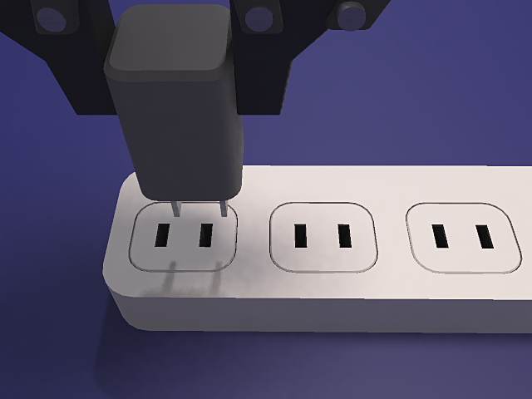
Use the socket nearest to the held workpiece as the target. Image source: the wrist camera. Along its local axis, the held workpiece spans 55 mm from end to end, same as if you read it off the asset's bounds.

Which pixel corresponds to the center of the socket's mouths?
(184, 235)
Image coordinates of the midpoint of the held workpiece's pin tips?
(201, 208)
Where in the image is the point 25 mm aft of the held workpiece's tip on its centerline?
(190, 144)
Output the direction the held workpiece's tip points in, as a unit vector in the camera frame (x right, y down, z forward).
[0.01, 0.61, 0.79]
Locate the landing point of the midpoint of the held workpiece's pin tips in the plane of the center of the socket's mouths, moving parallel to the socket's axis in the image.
(206, 234)
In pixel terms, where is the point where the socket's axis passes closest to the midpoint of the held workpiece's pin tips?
(178, 209)
